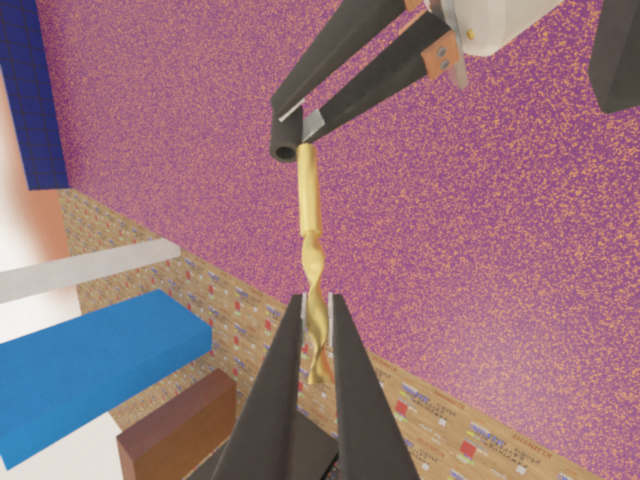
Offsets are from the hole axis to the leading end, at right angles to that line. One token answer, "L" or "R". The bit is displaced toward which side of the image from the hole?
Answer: R
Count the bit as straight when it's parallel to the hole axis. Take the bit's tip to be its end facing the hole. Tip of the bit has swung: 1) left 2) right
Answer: 1
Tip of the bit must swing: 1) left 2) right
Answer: 2
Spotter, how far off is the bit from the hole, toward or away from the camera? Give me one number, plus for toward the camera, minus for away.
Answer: +5.7 mm
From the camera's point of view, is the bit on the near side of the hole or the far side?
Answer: The near side.
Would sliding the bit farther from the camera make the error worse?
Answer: No
